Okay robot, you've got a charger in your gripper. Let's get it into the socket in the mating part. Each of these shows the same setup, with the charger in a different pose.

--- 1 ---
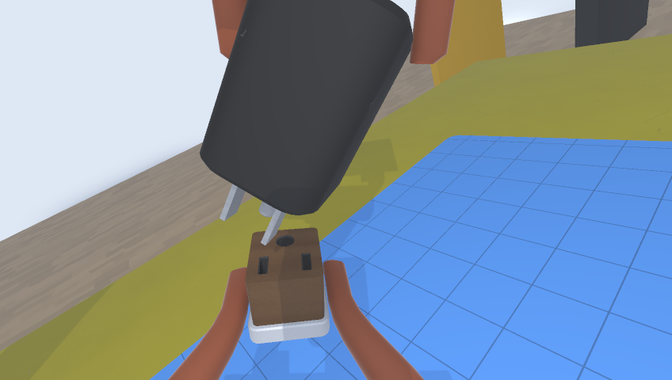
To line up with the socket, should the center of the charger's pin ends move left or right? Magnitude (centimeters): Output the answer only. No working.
0.7 cm right
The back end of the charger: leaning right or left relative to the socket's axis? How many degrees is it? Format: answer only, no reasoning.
26° right
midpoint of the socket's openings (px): (285, 252)
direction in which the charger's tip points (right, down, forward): [-0.43, 0.82, 0.38]

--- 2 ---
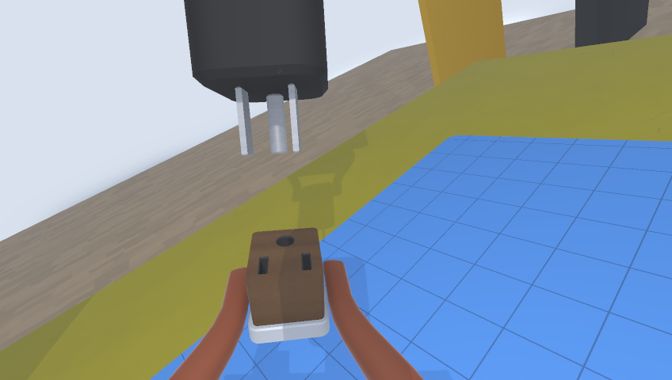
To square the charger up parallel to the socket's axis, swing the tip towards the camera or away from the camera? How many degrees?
21° away
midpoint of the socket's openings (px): (285, 252)
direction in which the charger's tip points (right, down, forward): [0.06, 0.99, 0.14]

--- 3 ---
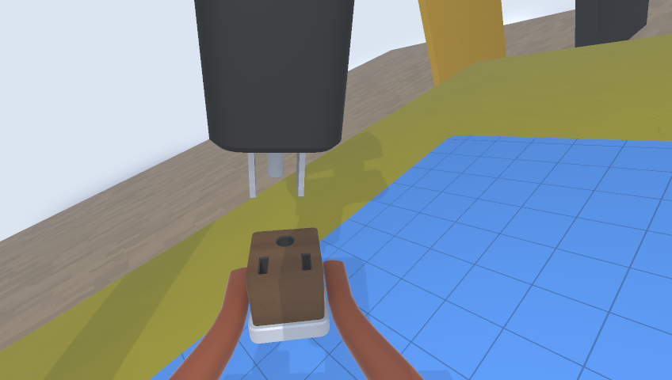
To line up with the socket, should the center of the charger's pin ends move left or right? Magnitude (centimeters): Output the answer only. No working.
0.1 cm right
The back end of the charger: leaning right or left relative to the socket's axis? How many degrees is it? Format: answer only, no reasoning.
5° right
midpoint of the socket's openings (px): (285, 252)
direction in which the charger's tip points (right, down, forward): [-0.08, 0.88, 0.47]

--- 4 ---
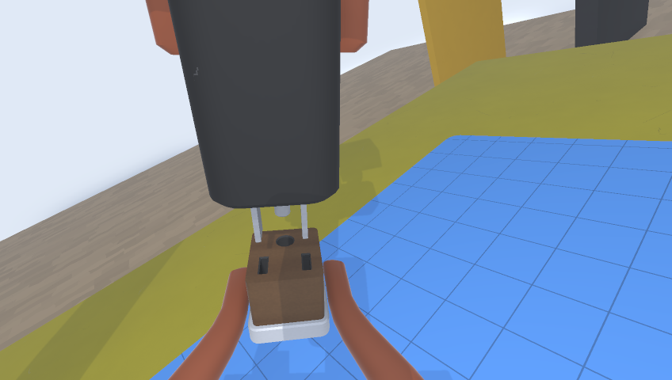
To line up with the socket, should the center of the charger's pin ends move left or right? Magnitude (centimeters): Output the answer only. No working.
0.0 cm
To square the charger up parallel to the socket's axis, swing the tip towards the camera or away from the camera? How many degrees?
0°
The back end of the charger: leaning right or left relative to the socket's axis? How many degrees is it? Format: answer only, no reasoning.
0°
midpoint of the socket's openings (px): (285, 252)
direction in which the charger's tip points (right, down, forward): [0.00, 0.88, 0.48]

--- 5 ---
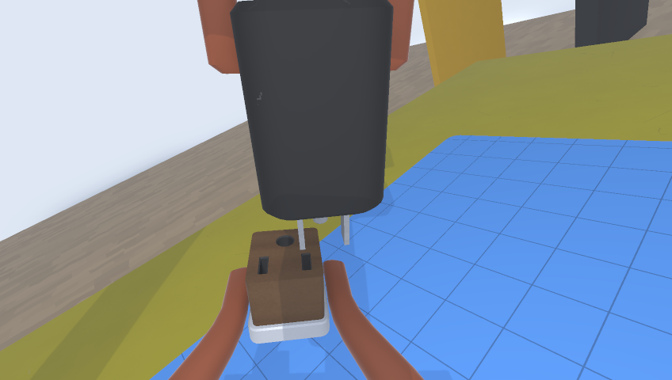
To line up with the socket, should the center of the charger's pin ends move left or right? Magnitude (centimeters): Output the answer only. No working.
1.2 cm left
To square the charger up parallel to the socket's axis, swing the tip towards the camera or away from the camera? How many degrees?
1° towards
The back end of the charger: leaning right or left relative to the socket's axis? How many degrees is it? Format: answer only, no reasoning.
2° left
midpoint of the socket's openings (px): (285, 252)
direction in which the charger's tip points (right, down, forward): [0.03, 0.87, 0.49]

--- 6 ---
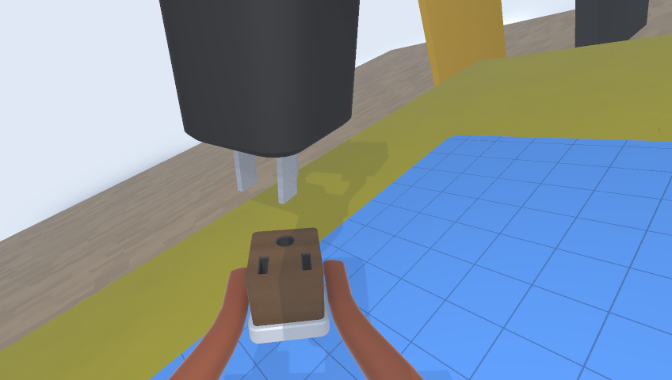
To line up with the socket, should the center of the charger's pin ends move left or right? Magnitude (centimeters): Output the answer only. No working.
0.0 cm
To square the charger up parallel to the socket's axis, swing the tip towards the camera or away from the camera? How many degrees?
1° towards
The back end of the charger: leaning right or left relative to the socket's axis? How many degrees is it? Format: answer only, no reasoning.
2° right
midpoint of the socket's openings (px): (285, 252)
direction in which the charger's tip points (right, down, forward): [-0.04, 0.87, 0.49]

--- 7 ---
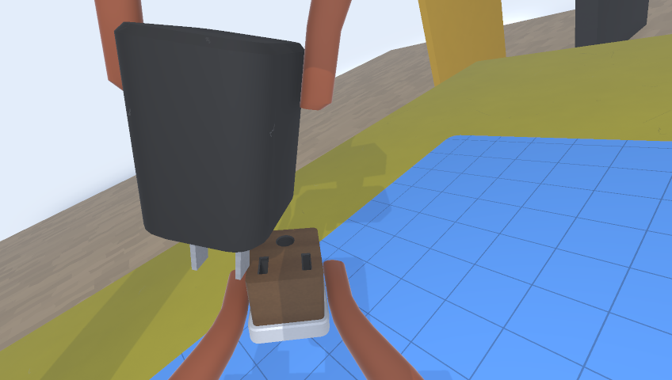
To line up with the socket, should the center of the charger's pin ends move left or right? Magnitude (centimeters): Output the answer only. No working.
1.7 cm right
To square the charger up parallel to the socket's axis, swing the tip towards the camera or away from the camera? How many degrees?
0°
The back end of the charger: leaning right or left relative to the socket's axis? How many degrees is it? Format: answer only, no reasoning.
8° right
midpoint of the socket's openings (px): (285, 252)
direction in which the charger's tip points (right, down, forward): [-0.13, 0.89, 0.44]

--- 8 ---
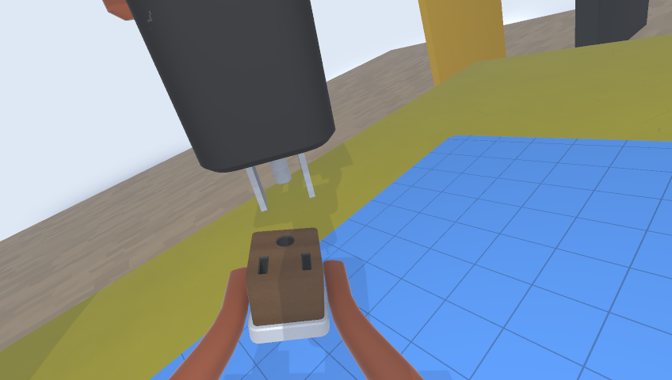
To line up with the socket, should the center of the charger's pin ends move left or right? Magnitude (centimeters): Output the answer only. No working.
0.2 cm left
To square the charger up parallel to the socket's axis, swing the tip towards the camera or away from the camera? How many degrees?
0°
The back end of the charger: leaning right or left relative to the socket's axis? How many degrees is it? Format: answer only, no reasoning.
11° left
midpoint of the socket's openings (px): (285, 252)
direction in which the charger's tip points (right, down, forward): [0.19, 0.84, 0.51]
